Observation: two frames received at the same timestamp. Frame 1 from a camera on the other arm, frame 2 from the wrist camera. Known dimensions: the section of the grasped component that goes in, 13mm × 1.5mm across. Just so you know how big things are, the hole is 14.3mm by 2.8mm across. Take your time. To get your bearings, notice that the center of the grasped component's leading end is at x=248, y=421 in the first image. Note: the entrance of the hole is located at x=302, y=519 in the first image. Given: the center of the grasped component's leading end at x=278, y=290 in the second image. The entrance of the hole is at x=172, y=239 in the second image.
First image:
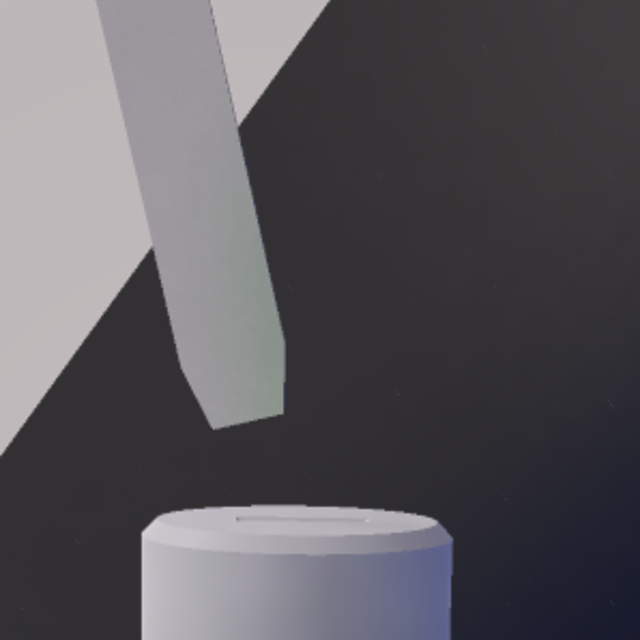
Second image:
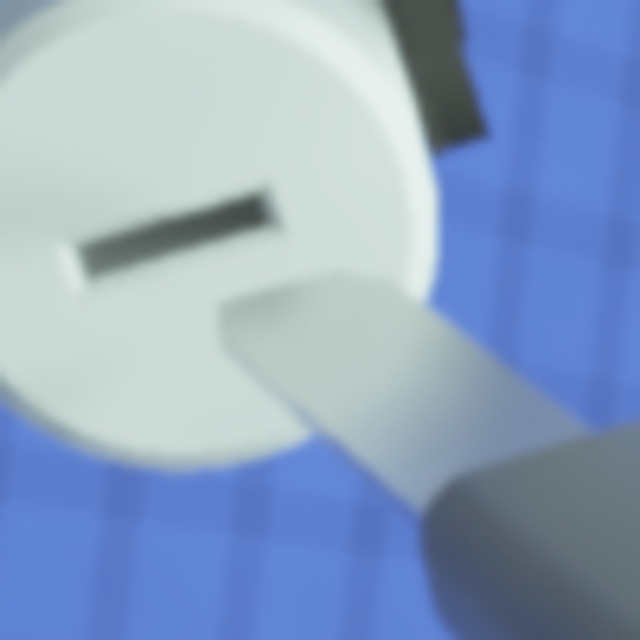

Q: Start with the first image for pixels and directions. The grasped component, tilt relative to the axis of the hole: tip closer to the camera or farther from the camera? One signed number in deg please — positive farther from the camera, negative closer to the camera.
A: 0

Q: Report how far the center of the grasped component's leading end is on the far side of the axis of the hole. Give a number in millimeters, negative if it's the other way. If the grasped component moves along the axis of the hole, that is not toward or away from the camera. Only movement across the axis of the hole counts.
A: 3

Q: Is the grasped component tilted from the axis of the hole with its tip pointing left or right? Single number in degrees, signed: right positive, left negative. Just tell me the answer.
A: 13

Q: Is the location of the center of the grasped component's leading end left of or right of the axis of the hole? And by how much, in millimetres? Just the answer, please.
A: 7 mm left
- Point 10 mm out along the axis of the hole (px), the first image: x=304, y=436
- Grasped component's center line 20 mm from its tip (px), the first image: x=211, y=258
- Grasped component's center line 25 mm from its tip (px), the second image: x=375, y=370
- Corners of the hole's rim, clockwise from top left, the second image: x=71, y=250, x=260, y=193, x=272, y=229, x=84, y=285
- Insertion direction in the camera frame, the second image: [-0.19, -0.35, 0.92]
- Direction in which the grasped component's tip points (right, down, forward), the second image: [-0.41, -0.27, 0.87]
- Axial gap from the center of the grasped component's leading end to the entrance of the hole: 12 mm
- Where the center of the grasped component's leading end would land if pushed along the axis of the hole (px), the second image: x=273, y=245
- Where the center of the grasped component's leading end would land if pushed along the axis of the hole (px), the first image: x=247, y=516
